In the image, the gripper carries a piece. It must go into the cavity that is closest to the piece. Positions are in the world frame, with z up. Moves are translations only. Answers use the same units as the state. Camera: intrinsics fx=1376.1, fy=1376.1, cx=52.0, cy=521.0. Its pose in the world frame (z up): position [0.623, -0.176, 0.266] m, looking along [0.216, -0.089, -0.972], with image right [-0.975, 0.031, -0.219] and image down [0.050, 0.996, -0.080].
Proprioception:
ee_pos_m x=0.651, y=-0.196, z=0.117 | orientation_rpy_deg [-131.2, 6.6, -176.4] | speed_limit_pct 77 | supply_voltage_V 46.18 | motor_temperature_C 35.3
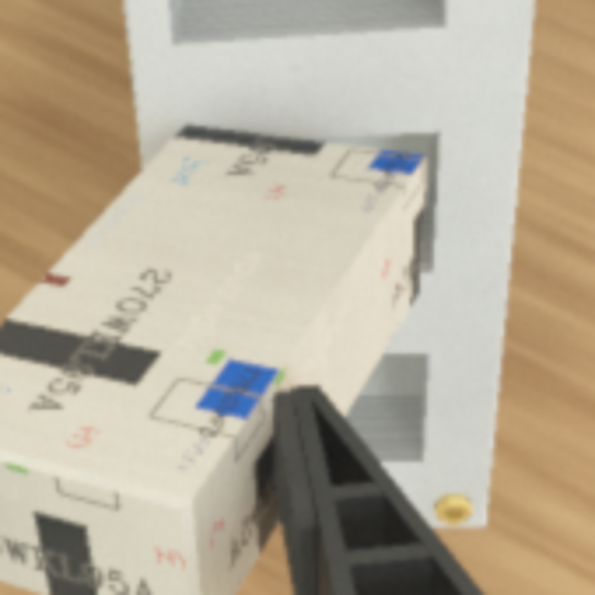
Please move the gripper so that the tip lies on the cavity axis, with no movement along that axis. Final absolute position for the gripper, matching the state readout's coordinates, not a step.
x=0.651, y=-0.193, z=0.113

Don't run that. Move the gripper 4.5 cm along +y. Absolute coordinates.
x=0.651, y=-0.151, z=0.117

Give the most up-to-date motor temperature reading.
35.3 C
